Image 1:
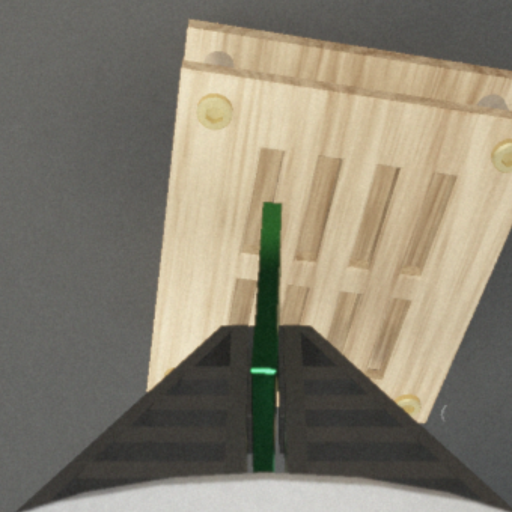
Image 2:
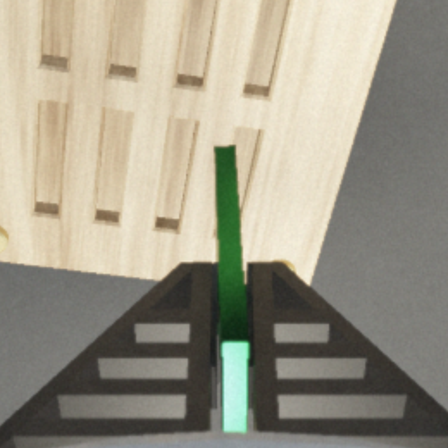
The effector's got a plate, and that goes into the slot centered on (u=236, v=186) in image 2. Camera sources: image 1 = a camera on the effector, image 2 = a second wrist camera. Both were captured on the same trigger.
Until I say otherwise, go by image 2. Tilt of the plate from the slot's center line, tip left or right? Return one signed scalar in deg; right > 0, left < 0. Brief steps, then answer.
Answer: Tip at (225, 202)
30 mm back along its center line: (233, 363)
If it were straight, that would be at (223, 362)
The difference has a component of 9.4 px right
At about 8.52 px/mm, that's 9.4 / 8.52 = 1.1 mm
Its rear end leans asin(1.1 / 30) = 2° that way, so its tip points left
So: -2

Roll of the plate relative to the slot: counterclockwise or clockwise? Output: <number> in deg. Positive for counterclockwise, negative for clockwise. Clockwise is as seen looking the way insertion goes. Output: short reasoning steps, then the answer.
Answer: Across its tip, its midline runs from (214, 202) to (235, 201)
Matched to the slot, that would run from (214, 201) to (235, 203)
So it's rolled about 9° counterclockwise
So: 9

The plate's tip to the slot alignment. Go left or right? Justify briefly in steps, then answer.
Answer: Tip at (225, 202), slot at (236, 186)
Gap along the axis ≈ 8.1 mm
Pushed straight in, it lands at (225, 167)
Its miss has a component of 11.1 px left
Scale that way ≈ 6.81 px/mm
Offset = 11.1 / 6.81 = 1.6 mm
So: Right

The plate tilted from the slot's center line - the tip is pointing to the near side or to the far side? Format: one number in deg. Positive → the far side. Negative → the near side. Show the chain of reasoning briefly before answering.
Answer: If it were straight, the plate would be seen about 39° from end-on
It's seen about 39° from end-on
Its rear end leans 39 - 39 = 0°
So: 0

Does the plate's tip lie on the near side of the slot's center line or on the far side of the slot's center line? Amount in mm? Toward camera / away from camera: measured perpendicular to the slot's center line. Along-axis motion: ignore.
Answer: 3.5 mm to the near side

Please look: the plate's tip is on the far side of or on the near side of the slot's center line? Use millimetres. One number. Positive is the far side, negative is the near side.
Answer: -3.5

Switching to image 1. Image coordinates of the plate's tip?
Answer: (272, 254)

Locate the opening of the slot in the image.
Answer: (262, 206)

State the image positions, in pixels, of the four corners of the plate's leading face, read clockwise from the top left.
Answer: (262, 201), (282, 201), (280, 302), (263, 301)

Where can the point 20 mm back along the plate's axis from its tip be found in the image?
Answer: (267, 341)

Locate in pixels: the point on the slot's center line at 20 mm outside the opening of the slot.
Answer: (261, 285)

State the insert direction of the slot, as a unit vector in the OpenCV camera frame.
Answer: [0.00, -0.68, 0.74]

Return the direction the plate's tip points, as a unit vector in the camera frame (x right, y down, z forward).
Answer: [0.04, -0.67, 0.74]

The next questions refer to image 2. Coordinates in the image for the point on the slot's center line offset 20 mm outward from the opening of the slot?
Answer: (236, 279)

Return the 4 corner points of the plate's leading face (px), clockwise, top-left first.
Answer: (213, 144), (235, 144), (235, 254), (215, 254)

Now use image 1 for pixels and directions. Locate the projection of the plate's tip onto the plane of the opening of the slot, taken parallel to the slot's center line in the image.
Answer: (272, 224)

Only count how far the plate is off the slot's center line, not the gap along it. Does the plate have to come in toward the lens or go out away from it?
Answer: in

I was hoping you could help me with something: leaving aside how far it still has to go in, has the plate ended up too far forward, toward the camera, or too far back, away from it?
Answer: back

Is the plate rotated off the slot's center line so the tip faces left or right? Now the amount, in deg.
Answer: 2° right
